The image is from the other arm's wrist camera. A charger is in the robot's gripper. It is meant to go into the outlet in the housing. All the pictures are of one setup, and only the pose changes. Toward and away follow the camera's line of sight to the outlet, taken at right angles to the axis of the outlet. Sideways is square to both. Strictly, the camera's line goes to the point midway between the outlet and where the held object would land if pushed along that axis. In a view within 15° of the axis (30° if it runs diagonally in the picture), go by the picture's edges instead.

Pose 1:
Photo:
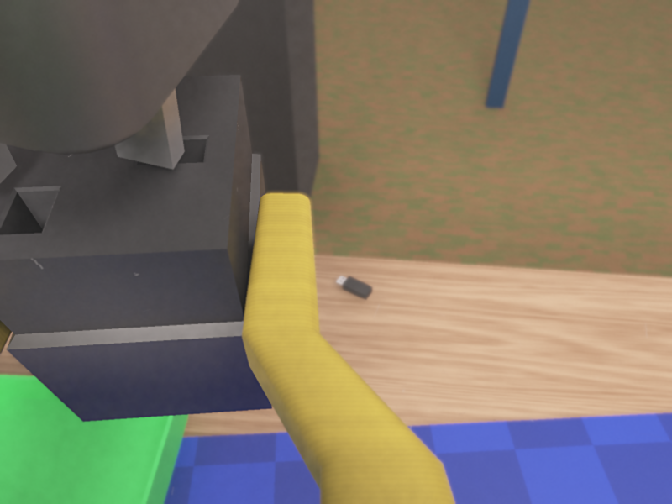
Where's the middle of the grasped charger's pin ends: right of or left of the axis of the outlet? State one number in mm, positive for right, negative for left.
-1.9
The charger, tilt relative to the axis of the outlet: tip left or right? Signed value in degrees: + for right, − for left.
-5.3
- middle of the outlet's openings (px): (119, 151)
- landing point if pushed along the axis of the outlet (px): (104, 152)

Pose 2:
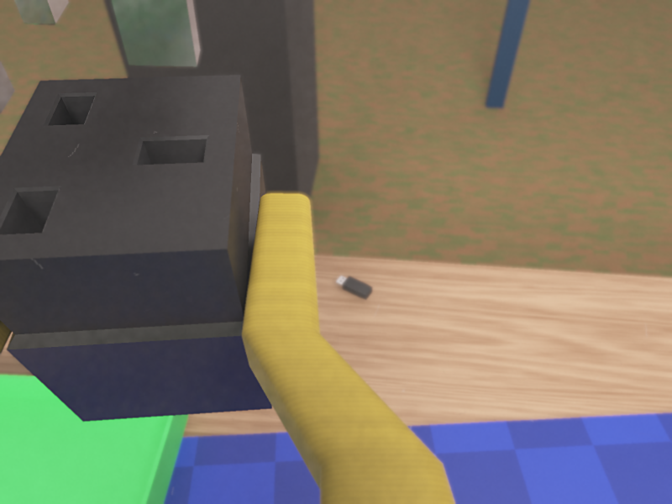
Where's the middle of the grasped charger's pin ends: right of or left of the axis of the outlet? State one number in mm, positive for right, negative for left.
+2.4
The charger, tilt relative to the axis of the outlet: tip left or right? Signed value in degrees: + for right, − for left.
-3.2
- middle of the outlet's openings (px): (119, 151)
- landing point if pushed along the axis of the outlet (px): (137, 151)

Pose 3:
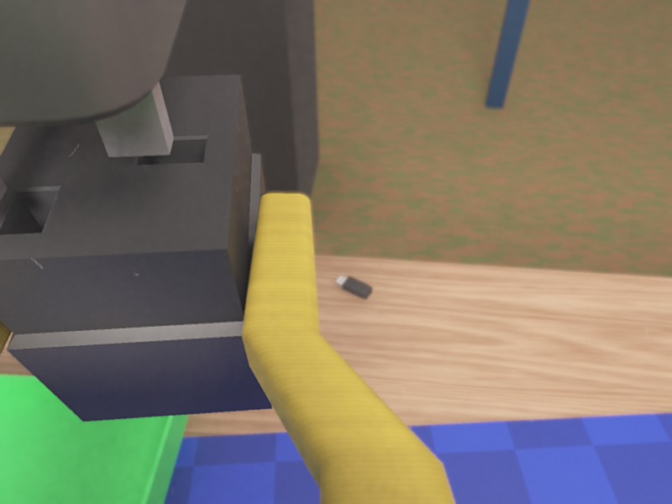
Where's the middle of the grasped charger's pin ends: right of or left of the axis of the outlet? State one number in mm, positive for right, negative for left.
-3.9
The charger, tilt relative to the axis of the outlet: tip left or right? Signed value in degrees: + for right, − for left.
-2.1
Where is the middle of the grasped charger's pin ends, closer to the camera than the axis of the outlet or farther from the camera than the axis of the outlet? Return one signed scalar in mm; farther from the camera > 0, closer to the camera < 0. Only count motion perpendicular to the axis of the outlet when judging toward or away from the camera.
-1.2
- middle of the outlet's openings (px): (119, 151)
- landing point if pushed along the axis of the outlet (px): (93, 165)

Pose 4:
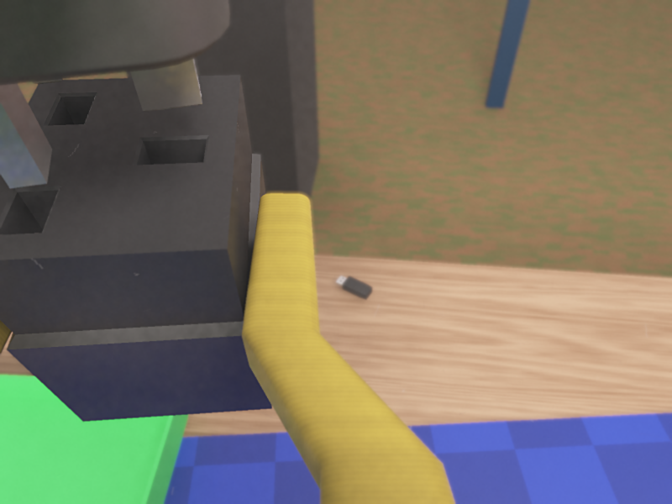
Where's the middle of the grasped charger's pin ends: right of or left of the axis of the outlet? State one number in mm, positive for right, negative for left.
+1.9
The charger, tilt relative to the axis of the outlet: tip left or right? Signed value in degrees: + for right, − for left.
-0.7
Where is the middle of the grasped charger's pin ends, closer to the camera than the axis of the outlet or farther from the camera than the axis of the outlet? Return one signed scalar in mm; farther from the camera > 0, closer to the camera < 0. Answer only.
+1.4
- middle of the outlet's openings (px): (119, 151)
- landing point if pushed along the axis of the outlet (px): (130, 142)

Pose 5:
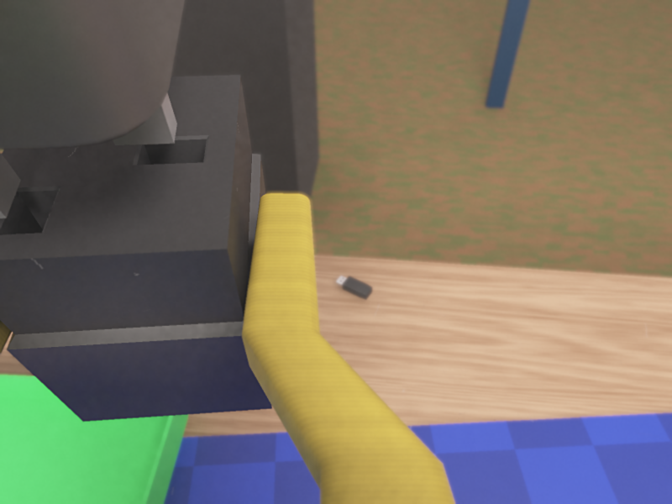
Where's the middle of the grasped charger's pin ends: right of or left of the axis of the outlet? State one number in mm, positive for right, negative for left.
-2.5
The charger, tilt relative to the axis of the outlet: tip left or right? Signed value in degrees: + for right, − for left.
+1.9
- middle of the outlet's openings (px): (119, 151)
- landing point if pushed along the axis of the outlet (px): (99, 152)

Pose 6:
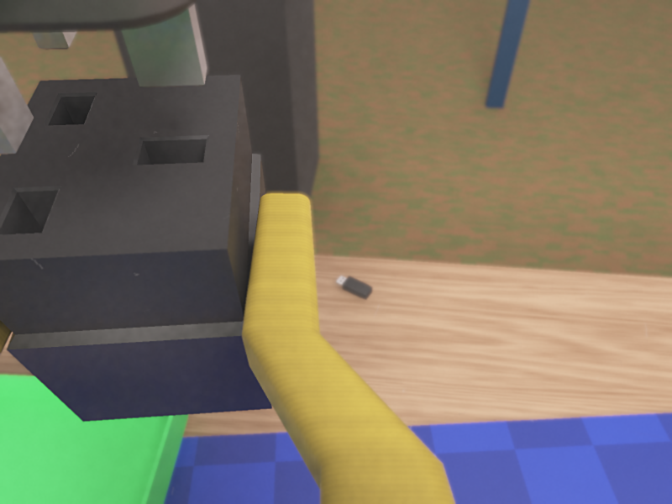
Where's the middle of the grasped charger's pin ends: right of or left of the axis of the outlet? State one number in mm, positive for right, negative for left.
+2.8
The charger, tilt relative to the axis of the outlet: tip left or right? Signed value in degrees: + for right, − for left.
-0.3
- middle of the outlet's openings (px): (119, 151)
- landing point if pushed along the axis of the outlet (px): (140, 150)

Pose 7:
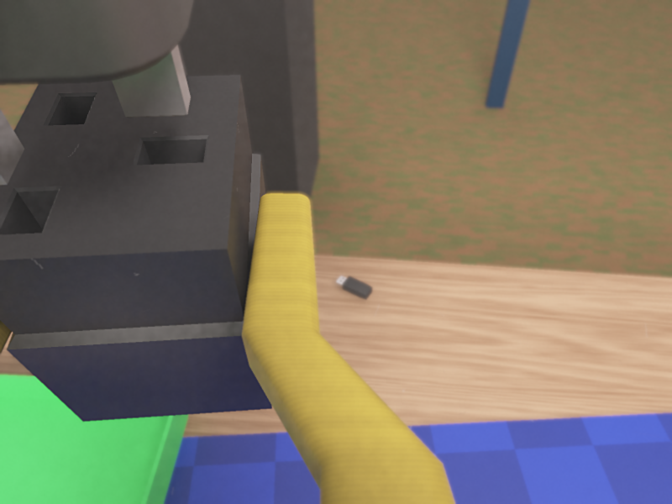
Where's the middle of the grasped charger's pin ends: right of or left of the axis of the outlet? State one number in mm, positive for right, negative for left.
0.0
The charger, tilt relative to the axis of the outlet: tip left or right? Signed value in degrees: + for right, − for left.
0.0
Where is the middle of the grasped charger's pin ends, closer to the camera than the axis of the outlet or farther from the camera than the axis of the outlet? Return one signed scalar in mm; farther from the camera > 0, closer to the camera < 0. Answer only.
0.0
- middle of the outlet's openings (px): (119, 151)
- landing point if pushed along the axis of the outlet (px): (119, 151)

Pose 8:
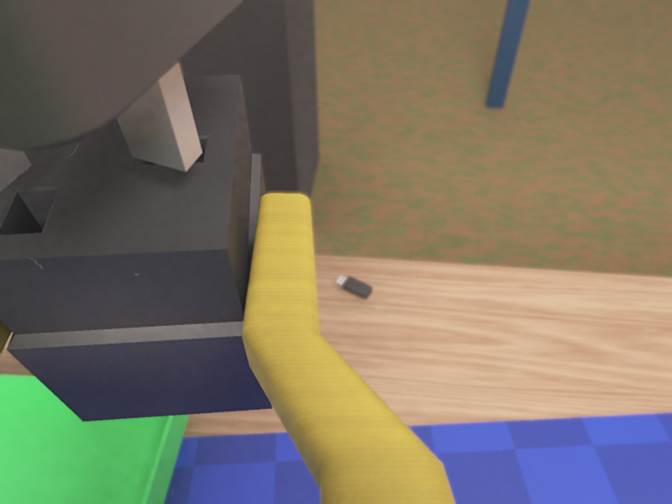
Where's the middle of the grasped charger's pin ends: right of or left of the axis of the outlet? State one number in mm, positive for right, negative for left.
+0.5
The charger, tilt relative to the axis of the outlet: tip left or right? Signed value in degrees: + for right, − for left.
+0.3
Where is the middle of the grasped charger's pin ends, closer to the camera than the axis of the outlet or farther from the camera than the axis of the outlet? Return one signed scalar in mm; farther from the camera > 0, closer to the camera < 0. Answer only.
-4.1
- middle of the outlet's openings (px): (119, 151)
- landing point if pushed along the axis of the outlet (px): (129, 167)
